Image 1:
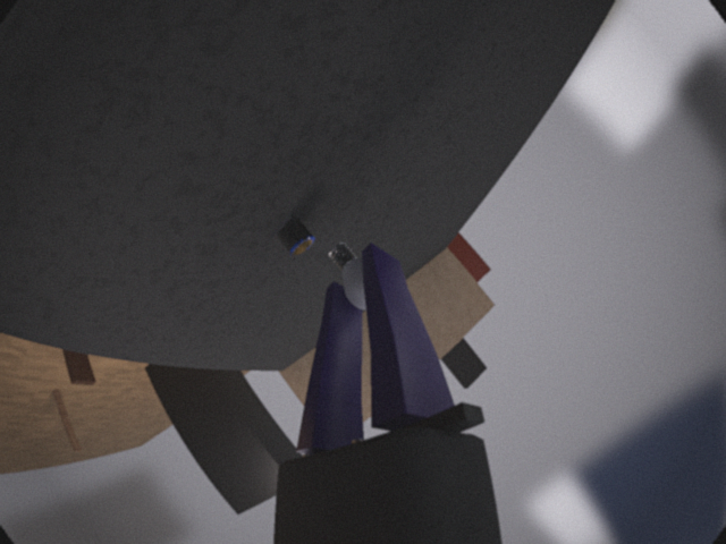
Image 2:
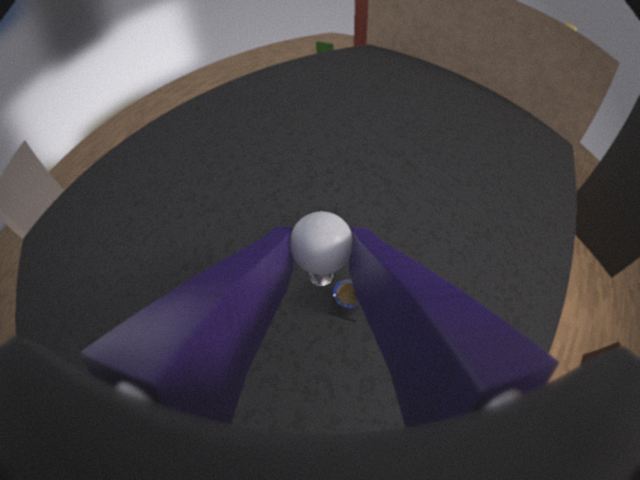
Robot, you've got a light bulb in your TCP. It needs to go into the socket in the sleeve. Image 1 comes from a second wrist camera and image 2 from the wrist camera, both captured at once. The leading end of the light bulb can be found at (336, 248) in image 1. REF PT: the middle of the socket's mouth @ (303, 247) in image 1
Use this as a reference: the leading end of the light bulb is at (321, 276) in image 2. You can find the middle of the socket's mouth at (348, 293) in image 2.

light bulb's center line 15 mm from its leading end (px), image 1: (351, 265)
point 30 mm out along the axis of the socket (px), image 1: (330, 280)
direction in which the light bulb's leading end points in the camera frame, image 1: [-0.65, -0.75, 0.12]
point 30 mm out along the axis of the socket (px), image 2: (354, 268)
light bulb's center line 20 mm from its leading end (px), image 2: (321, 256)
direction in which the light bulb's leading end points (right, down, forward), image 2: [0.00, 0.61, 0.79]
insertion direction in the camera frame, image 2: [-0.01, 0.62, 0.79]
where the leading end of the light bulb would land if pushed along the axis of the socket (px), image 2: (320, 289)
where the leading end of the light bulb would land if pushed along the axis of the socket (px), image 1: (319, 228)

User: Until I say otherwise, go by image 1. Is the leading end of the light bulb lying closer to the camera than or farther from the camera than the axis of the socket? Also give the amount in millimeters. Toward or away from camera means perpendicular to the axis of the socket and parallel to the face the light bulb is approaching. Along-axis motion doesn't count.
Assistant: 8.3 mm closer

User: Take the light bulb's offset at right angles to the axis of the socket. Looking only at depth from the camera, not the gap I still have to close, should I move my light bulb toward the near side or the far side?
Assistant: Toward the far side.

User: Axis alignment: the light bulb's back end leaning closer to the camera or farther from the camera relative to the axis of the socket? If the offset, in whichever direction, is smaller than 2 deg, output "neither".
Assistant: neither

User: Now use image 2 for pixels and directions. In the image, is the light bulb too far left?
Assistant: Yes

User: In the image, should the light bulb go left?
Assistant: No
